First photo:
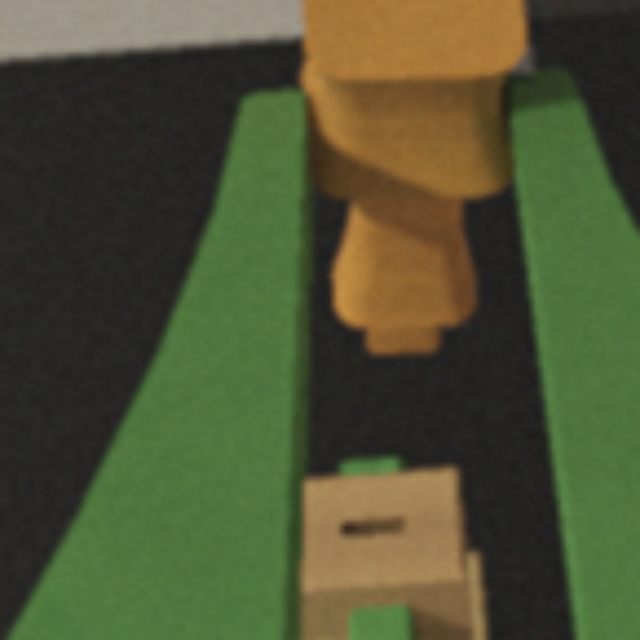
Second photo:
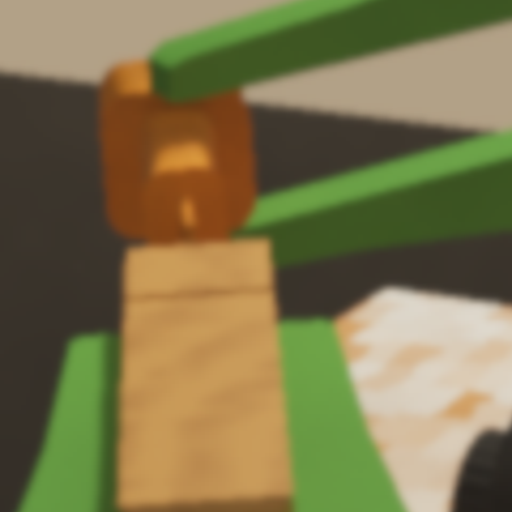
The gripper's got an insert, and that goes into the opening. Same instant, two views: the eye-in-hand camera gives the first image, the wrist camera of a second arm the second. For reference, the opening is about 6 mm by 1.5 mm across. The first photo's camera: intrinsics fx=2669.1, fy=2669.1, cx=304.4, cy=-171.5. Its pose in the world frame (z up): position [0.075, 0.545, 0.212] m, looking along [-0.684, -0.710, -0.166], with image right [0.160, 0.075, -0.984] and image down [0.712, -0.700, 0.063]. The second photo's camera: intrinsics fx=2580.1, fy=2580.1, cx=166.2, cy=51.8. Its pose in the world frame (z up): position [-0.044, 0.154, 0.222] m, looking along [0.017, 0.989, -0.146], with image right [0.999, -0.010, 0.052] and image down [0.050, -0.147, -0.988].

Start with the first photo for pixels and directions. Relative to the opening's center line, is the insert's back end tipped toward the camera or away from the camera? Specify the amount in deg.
Away, 2°
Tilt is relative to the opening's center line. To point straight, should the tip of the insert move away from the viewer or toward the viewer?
away
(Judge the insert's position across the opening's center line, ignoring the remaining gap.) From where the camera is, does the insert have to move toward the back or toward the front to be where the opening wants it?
front
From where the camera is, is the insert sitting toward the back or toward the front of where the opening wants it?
back
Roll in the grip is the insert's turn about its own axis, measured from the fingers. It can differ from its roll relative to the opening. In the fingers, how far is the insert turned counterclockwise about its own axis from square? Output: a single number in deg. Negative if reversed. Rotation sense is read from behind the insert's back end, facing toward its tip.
0
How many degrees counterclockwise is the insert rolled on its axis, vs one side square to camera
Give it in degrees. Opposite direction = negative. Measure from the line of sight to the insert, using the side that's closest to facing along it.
4
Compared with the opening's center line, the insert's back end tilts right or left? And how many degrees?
Right, 5°
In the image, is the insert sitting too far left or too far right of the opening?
Right
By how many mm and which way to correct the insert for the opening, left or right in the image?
4.4 mm left
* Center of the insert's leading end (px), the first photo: (403, 346)
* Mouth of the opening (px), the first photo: (374, 527)
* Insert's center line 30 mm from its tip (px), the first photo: (409, 101)
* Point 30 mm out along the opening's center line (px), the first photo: (344, 336)
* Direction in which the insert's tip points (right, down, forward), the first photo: [0.01, 0.71, 0.70]
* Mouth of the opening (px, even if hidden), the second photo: (204, 334)
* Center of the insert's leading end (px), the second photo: (190, 253)
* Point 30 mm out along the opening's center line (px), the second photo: (199, 189)
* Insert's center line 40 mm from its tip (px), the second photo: (174, 131)
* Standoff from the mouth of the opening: 26.1 mm
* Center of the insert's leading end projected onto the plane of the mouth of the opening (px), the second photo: (193, 387)
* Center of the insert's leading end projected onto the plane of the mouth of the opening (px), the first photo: (423, 511)
